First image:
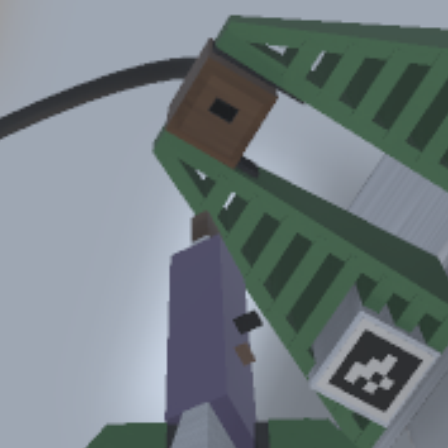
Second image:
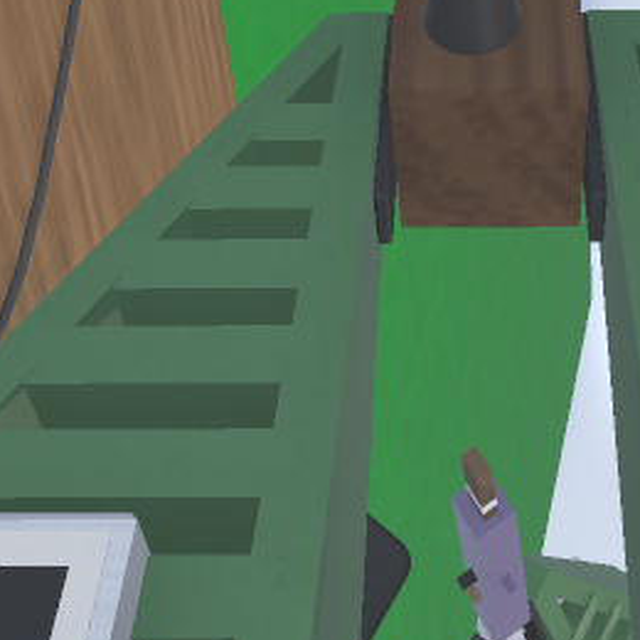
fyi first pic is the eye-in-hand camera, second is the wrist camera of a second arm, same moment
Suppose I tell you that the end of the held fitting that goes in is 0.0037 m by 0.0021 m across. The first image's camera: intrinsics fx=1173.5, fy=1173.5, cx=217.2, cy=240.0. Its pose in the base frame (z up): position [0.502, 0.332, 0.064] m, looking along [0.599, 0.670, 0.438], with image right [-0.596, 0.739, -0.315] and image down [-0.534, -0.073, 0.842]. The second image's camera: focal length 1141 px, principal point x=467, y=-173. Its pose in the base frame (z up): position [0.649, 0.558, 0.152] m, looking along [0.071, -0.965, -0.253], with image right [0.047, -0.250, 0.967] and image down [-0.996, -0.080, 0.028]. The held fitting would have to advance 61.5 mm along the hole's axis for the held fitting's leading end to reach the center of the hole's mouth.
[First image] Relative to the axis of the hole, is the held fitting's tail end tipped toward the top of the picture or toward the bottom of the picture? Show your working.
Tip at x=206, y=226
30 mm back along its center line: x=210, y=371
If it were straight, that would be at x=202, y=341
The difference has a component of 30.8 px toward the bottom of the picture
At about 10.12 px/mm, that's 30.8 / 10.12 = 3.0 mm
Its tail end leans asin(3.0 / 30) = 6° that way, so its tip points toward the top of the picture
Answer: down
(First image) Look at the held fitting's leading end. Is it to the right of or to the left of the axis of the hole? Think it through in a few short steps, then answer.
Tip at x=206, y=226, hole at x=223, y=110
Gap along the axis ≈ 61.5 mm
Pushed straight in, it lands at x=211, y=96
Its miss has a component of 12.0 px to the left
Scale that way ≈ 6.18 px/mm
Offset = 12.0 / 6.18 = 1.9 mm
Answer: left
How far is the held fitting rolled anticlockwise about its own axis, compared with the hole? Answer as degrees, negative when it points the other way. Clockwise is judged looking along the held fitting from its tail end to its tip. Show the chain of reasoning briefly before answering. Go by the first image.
Across its tip, its midline runs from x=198, y=229 to x=214, y=222
Matched to the hole, that would run from x=201, y=233 to x=211, y=219
So it's rolled about 33° clockwise
Answer: -33
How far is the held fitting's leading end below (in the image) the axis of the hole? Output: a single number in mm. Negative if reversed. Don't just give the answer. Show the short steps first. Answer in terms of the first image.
Tip at x=206, y=226, hole at x=223, y=110
Gap along the axis ≈ 61.5 mm
Pushed straight in, it lands at x=211, y=96
Its miss has a component of 13.8 px toward the top of the picture
Scale that way ≈ 6.04 px/mm
Offset = 13.8 / 6.04 = 2.3 mm
Answer: -2.3
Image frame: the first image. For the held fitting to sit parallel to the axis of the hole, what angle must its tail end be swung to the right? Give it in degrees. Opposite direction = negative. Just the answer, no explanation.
-1
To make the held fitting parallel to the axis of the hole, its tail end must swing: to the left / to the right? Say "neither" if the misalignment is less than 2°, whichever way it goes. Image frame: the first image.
neither
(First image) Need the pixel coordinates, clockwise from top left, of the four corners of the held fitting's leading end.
x=190, y=216, x=207, y=209, x=222, y=235, x=205, y=242
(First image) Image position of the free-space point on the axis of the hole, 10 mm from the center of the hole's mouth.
x=223, y=126
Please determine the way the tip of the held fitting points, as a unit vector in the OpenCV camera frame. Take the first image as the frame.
[-0.02, -0.44, 0.90]
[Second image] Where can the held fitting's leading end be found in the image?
x=476, y=462
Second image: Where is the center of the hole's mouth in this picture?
x=476, y=168
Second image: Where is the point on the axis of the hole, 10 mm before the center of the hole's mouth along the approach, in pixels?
x=478, y=236
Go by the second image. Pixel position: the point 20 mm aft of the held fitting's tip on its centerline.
x=489, y=543
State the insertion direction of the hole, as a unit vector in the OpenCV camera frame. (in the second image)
[-0.02, -0.79, -0.61]
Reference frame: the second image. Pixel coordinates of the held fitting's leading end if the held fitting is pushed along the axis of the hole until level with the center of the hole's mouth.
x=465, y=141
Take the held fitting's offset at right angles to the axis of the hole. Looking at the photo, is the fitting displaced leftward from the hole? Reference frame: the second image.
Yes
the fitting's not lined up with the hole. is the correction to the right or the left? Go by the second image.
to the right
